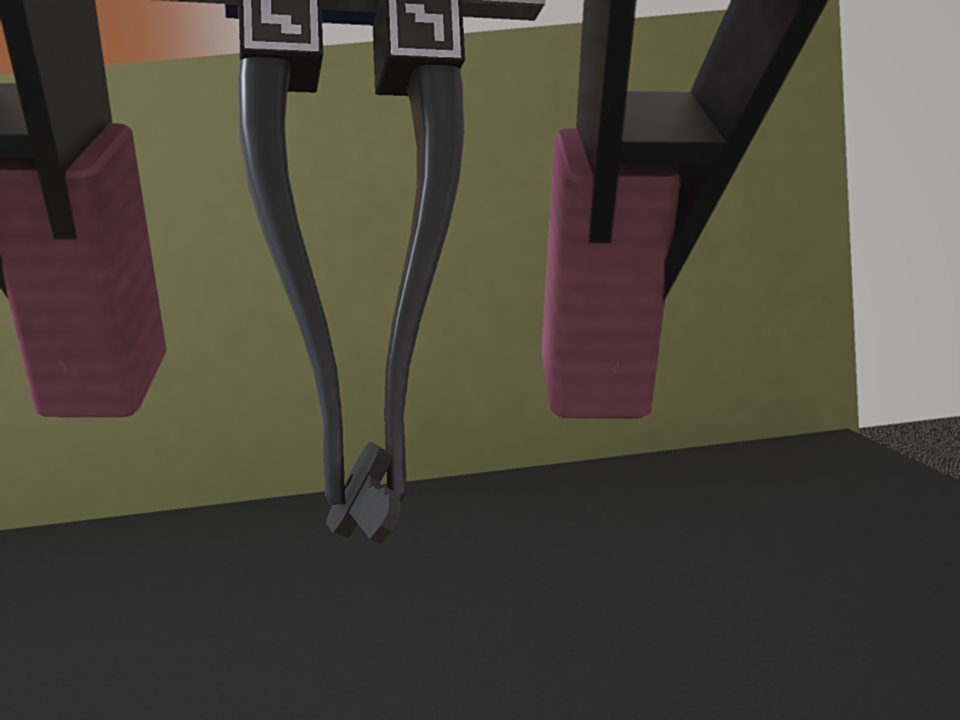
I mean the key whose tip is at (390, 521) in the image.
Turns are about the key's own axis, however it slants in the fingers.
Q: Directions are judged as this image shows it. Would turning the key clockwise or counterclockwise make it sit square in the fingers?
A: counterclockwise
